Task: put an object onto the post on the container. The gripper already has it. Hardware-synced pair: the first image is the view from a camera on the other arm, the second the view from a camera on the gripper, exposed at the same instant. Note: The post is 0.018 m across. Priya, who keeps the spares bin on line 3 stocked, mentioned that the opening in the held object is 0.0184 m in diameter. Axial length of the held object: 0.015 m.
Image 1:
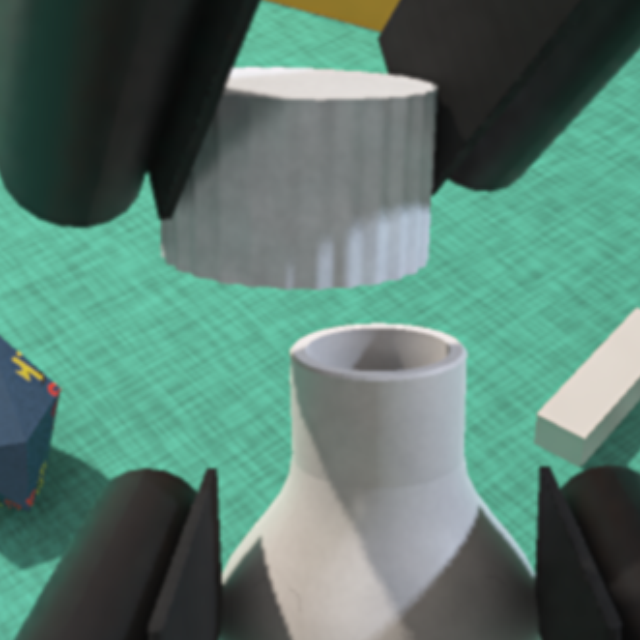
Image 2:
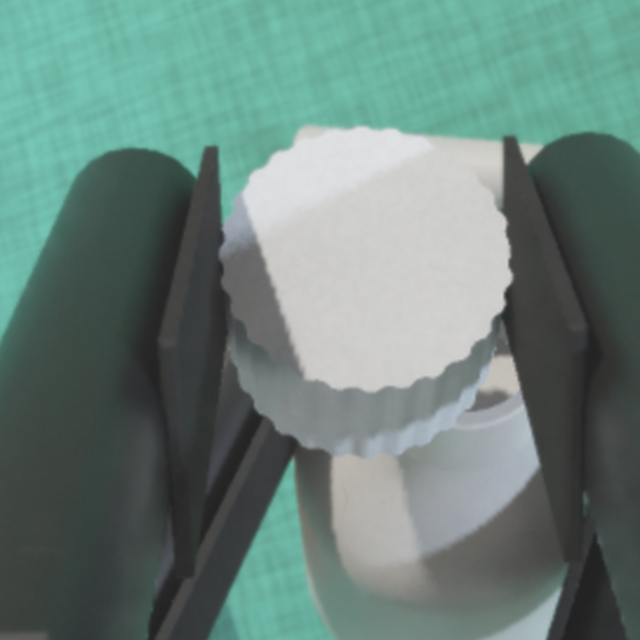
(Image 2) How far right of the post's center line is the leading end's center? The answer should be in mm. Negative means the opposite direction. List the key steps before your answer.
Leading end at (362, 328), post at (462, 341)
Gap along the axis ≈ 11.5 mm
Pushed straight on, it lands at (363, 380)
Its miss has a component of 97.8 px left
Scale that way ≈ 10.12 px/mm
Offset = 97.8 / 10.12 = 9.7 mm
Answer: -9.7
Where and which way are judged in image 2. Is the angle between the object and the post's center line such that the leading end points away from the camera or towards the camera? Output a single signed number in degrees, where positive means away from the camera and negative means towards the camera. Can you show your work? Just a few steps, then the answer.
Leading end at (362, 328)
10 mm back along its center line: (364, 280)
If it were straight, that would be at (361, 277)
The difference has a component of 2.7 px towards the camera
At about 10.46 px/mm, that's 2.7 / 10.46 = 0.3 mm
Its tail end leans asin(0.3 / 10) = 2° that way, so its leading end points away from the camera
Answer: 2
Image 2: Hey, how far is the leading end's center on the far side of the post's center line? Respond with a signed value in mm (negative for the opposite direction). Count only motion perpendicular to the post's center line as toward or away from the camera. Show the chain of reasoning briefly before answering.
Image 2: leading end at (362, 328), post at (462, 341)
Image 1: leading end at (295, 253), post at (378, 348)
Let g be the gap along the axis, d the offset away from image 2's camera, and s the offset to the right in image 2
s ≈ -9.7 mm
In image 2 it looks 0.0 mm out along the axis: 0.43 g + 0.9 d + 0.07 s = 0.0
In image 1 it looks 8.7 mm out along the axis: 0.95 g + 0.29 d + 0.1 s = 8.7
Solving: g = 11.6 mm, d = -4.8 mm
Answer: -4.8
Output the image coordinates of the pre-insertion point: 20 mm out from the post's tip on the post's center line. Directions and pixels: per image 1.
(377, 148)
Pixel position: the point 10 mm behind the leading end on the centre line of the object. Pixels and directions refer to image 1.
(296, 143)
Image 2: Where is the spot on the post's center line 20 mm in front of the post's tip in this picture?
(474, 243)
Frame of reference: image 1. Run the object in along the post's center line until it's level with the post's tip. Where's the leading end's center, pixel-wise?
(298, 372)
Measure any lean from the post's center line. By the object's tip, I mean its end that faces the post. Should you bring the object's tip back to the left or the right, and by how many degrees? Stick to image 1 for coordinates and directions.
The right, 2°
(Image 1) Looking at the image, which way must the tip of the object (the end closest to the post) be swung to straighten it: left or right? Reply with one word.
right
